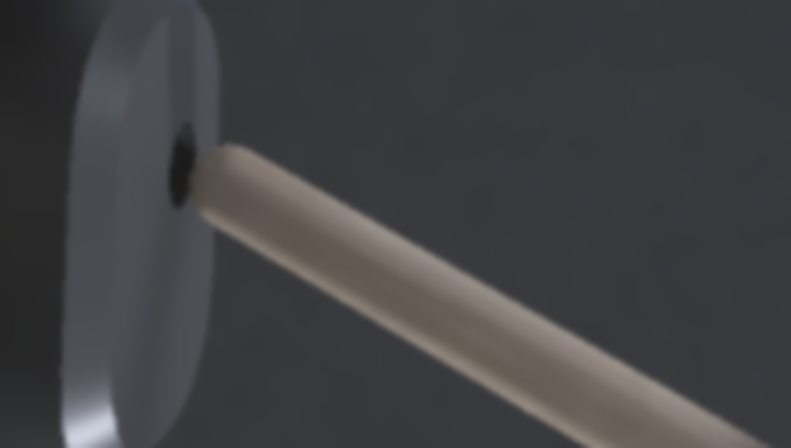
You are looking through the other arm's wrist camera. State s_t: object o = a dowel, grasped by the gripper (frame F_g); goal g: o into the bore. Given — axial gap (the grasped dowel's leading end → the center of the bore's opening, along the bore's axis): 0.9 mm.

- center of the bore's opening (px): [182, 165]
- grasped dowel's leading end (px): [197, 167]
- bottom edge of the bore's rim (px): [177, 209]
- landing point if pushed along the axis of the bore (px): [182, 165]
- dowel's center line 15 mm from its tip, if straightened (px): [463, 204]

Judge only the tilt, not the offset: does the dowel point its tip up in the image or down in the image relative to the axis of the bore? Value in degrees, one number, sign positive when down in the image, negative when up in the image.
-21

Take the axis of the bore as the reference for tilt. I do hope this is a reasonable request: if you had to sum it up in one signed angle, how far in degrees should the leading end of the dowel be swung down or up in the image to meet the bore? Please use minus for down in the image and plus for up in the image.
-21°

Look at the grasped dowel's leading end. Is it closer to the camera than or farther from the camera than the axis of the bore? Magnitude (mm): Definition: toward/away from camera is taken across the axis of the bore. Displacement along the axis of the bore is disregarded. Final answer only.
0.0 mm
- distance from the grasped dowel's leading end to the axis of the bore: 0.0 mm
